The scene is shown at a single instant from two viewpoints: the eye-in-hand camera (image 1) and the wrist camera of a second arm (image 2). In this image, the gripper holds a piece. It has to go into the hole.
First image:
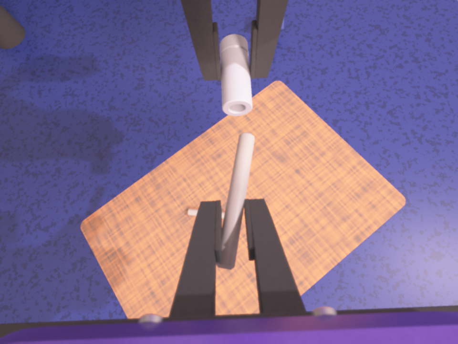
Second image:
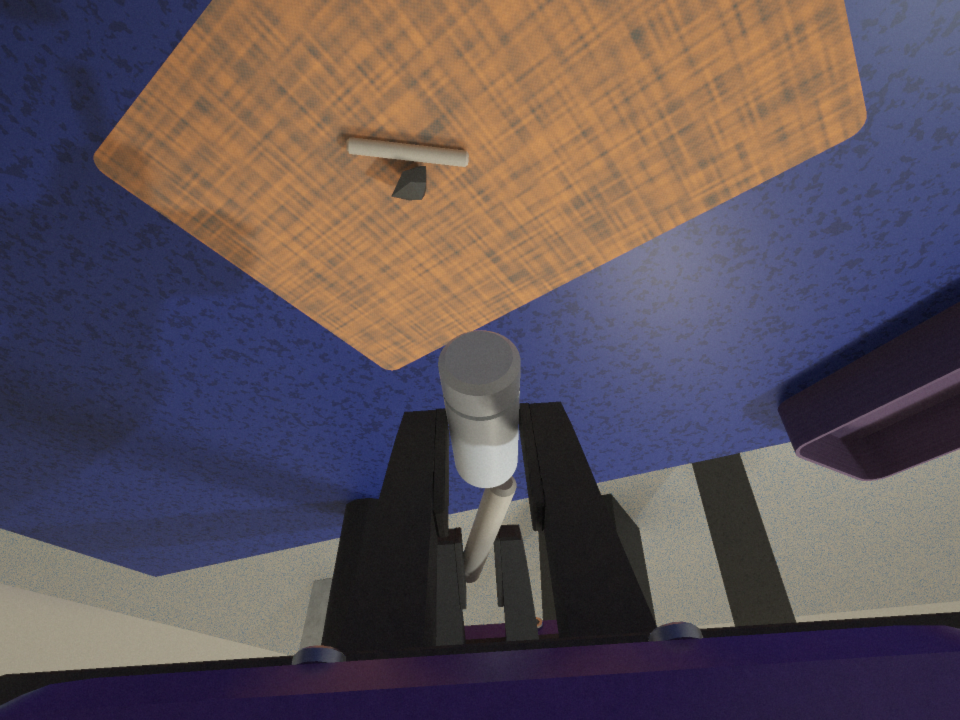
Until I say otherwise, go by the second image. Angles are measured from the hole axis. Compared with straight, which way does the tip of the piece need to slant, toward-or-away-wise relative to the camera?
Toward the camera
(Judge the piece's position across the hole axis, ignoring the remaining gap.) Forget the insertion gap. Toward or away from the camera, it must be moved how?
Toward the camera
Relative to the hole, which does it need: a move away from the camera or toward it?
toward
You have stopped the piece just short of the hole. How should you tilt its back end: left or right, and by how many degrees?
Right, 12.1°
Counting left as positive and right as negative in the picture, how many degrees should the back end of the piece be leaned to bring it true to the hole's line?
-12.1°
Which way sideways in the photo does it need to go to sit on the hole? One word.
left
